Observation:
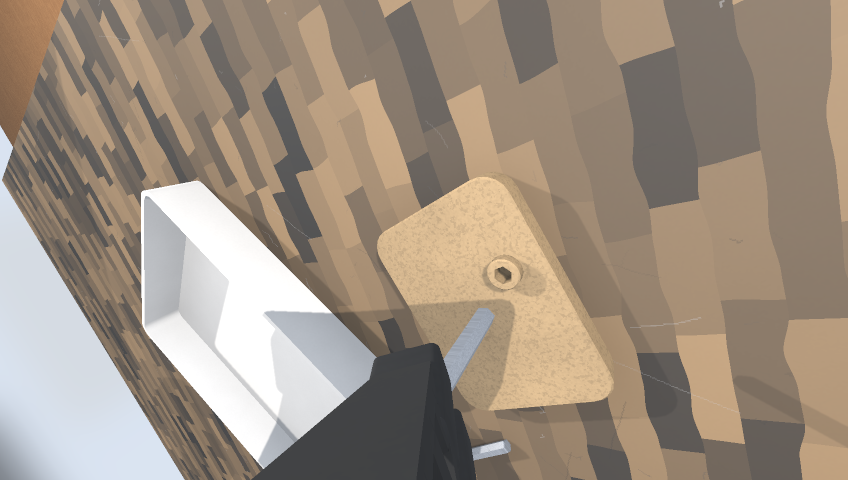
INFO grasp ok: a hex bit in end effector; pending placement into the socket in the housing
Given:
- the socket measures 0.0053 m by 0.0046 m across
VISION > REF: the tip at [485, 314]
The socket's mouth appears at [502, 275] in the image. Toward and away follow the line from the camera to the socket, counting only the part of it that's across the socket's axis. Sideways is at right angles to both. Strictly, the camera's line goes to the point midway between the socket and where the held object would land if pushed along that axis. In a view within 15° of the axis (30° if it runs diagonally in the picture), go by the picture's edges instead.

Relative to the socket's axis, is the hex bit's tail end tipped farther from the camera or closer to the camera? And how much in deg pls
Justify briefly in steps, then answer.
If it were straight, the hex bit would be seen about 38° from end-on
It's seen about 40° from end-on
Its tail end leans 40 - 38 = 2° farther from the camera, so its tip points closer to the camera
So: 2° farther
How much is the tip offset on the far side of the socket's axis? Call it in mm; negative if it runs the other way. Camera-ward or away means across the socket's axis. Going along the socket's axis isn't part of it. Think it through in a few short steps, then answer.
Tip at [485, 314], socket at [502, 275]
Gap along the axis ≈ 16.4 mm
Pushed straight in, it lands at [505, 282]
Its miss has a component of 4.2 px farther from the camera
Scale that way ≈ 3.24 px/mm
Offset = 4.2 / 3.24 = 1.3 mm
So: +1.3
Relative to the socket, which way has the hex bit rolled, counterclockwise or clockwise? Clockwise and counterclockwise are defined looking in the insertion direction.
Clockwise
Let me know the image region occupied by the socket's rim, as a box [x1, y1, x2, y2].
[494, 266, 511, 284]
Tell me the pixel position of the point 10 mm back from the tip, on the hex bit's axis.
[468, 342]
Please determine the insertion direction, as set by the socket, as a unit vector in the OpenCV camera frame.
[0.48, -0.34, 0.81]
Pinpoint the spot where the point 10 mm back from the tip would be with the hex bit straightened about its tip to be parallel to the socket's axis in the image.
[469, 341]
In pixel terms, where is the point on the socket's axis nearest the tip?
[482, 307]
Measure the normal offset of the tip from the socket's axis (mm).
2.0
